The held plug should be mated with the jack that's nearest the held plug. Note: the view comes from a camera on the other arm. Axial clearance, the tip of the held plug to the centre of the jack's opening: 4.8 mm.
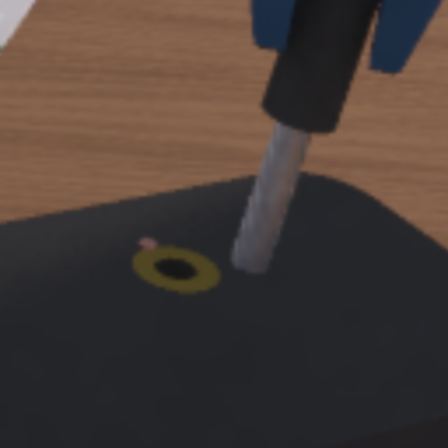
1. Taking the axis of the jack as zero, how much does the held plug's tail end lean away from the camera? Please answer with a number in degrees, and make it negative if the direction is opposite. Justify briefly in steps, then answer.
Lower end at (247, 268)
20 mm back along its center line: (304, 98)
If it were straight, that would be at (281, 98)
The difference has a component of 5.6 px further from the camera
At about 4.0 px/mm, that's 5.6 / 4.0 = 1.4 mm
Its tail end leans asin(1.4 / 20) = 4° that way, so its lower end points nearer to the camera
Answer: +4
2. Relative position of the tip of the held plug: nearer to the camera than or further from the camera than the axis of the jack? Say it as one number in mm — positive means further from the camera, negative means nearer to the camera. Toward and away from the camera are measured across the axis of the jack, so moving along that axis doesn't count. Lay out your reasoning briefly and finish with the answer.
Lower end at (247, 268), jack at (176, 269)
Gap along the axis ≈ 4.8 mm
Pushed straight in, it lands at (239, 307)
Its miss has a component of 24.8 px nearer to the camera
Scale that way ≈ 4.53 px/mm
Offset = 24.8 / 4.53 = 5.5 mm
Answer: -5.5
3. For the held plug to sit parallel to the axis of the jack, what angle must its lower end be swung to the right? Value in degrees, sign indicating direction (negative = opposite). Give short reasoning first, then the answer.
Lower end at (247, 268)
20 mm back along its center line: (304, 98)
If it were straight, that would be at (281, 98)
The difference has a component of 22.8 px to the right
At about 9.87 px/mm, that's 22.8 / 9.87 = 2.3 mm
Its tail end leans asin(2.3 / 20) = 7° that way, so its lower end points to the left
Answer: +7
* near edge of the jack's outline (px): (173, 279)
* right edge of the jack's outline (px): (197, 273)
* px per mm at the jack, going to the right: 9.3
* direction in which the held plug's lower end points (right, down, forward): [-0.26, 0.91, 0.32]
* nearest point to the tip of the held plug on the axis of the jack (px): (183, 230)
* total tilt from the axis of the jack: 8°
